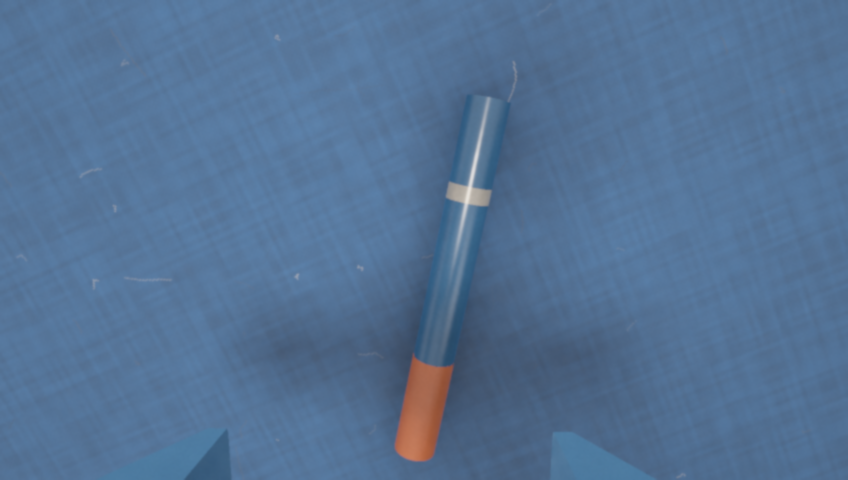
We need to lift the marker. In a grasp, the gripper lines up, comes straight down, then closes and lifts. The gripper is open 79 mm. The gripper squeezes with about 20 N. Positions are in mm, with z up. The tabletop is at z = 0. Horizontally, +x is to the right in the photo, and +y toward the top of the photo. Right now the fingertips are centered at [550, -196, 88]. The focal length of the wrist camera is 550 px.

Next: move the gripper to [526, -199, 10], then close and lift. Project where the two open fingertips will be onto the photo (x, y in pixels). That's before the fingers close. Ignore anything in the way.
[240, 346] and [444, 348]

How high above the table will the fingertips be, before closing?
10 mm

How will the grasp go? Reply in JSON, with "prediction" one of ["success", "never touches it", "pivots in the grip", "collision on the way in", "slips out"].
{"prediction": "collision on the way in"}
